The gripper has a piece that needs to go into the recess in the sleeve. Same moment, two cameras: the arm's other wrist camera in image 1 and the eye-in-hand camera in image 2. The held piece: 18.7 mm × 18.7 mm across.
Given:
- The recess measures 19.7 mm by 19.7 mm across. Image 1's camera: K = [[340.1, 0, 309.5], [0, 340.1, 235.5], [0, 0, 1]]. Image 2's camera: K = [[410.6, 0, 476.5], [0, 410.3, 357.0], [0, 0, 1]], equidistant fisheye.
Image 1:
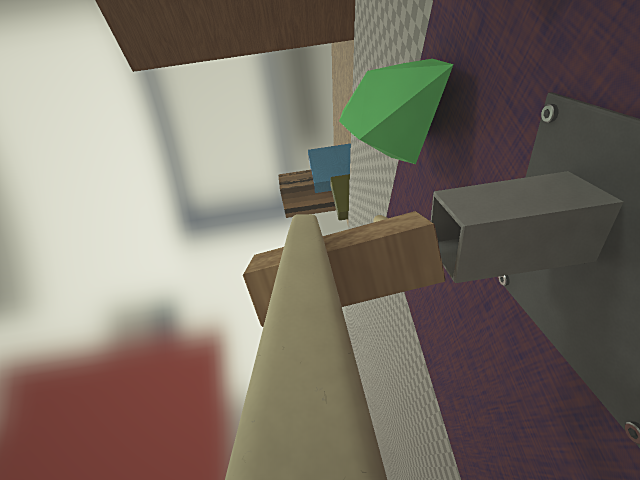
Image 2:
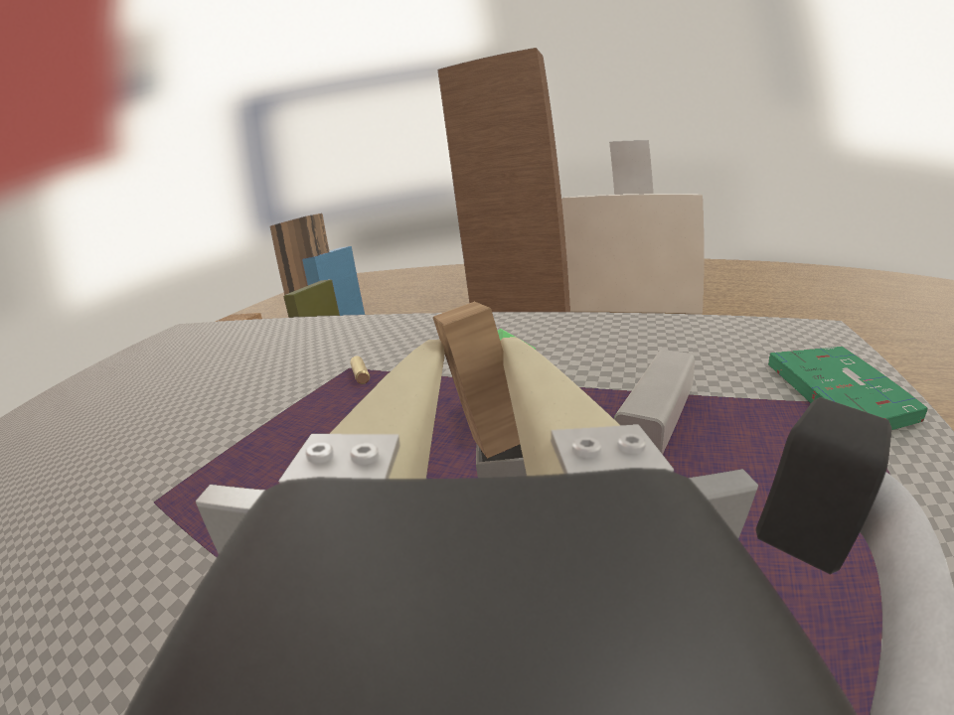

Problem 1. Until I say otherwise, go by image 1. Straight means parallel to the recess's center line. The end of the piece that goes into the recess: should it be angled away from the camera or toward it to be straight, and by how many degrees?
Away from the camera, 7°
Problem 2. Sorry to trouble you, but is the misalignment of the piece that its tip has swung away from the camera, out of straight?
No
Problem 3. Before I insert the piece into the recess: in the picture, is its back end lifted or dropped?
Dropped
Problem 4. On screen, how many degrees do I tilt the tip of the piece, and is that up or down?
6°, down
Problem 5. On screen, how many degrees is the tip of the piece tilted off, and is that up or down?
6°, up
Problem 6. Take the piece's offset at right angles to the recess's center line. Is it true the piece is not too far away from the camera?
Yes
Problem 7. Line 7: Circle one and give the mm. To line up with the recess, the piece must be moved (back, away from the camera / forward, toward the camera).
Back, away from the camera, 2 mm
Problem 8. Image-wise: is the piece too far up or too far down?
Too far down
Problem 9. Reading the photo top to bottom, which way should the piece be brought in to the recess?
Toward the top
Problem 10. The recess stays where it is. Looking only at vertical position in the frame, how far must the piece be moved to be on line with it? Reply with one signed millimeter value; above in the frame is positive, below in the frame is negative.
+2 mm
